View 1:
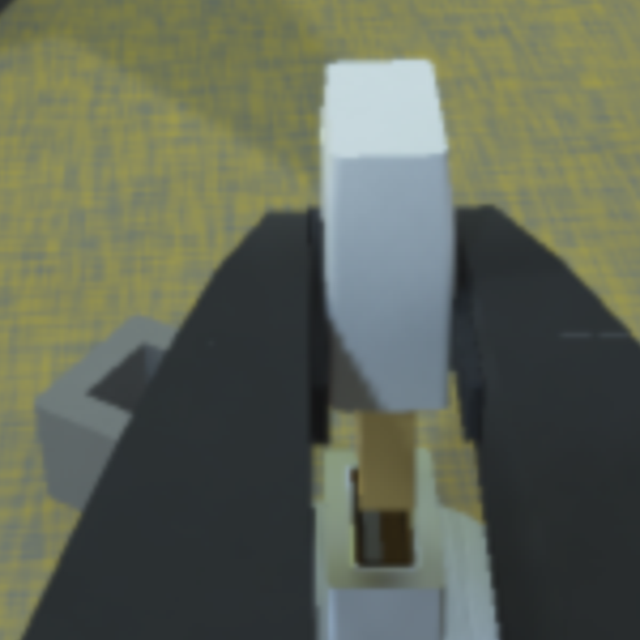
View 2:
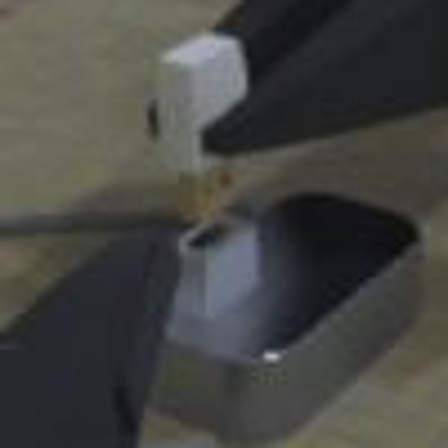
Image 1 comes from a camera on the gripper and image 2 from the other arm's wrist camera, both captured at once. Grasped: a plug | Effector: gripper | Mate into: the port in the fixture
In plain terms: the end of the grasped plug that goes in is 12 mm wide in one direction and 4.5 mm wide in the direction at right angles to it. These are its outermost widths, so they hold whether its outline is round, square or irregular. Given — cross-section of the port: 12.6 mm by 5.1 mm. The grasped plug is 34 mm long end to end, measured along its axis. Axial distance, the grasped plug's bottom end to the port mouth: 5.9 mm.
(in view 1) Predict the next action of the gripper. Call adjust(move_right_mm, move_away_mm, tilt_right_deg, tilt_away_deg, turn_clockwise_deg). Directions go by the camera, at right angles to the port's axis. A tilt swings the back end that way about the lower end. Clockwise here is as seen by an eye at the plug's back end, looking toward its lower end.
adjust(-0.2, -0.1, 0, 0, 0)
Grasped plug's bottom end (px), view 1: (384, 462)
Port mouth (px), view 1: (381, 515)
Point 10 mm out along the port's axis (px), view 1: (381, 426)
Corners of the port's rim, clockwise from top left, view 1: (350, 466), (406, 466), (416, 567), (355, 568)
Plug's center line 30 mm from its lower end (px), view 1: (384, 155)
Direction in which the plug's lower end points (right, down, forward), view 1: [0.06, 0.85, 0.53]
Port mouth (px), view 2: (211, 235)
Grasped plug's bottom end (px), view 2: (209, 209)
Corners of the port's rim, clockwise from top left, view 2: (182, 245), (221, 219), (240, 225), (202, 252)
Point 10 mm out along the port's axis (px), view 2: (208, 191)
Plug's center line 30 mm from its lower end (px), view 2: (200, 69)
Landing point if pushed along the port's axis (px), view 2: (210, 235)
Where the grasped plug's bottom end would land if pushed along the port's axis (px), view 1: (384, 514)

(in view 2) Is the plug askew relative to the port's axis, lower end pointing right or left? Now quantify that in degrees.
0°
